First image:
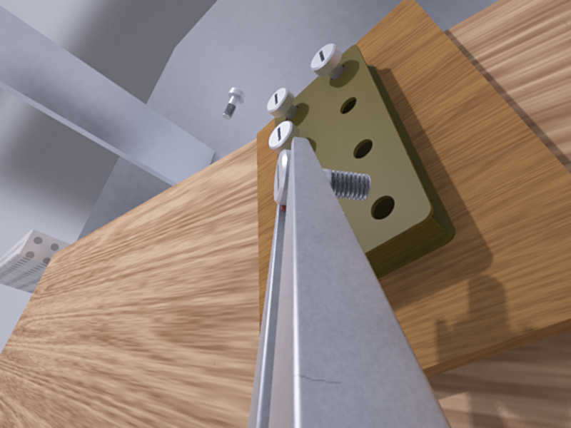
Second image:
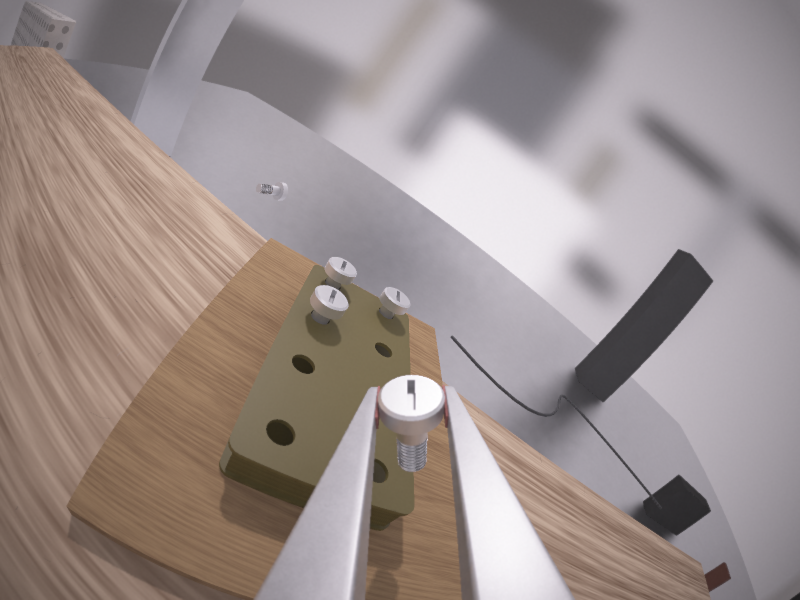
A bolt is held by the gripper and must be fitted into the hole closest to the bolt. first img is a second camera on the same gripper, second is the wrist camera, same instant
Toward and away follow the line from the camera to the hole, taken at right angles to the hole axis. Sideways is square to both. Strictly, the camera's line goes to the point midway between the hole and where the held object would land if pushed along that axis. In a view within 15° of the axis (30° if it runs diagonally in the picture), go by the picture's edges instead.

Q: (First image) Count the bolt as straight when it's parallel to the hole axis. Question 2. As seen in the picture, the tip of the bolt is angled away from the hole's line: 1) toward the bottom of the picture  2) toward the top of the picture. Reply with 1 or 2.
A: 2
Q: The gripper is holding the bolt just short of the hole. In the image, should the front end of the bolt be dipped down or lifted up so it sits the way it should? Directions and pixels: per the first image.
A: down
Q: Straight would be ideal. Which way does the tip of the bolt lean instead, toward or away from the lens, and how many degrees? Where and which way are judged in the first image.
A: Toward the lens, 16.3°
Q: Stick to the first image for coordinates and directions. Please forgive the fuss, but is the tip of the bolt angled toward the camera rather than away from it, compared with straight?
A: Yes
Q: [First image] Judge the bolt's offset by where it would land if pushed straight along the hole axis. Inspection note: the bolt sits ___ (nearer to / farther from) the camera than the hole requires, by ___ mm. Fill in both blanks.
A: Nearer to, 7 mm
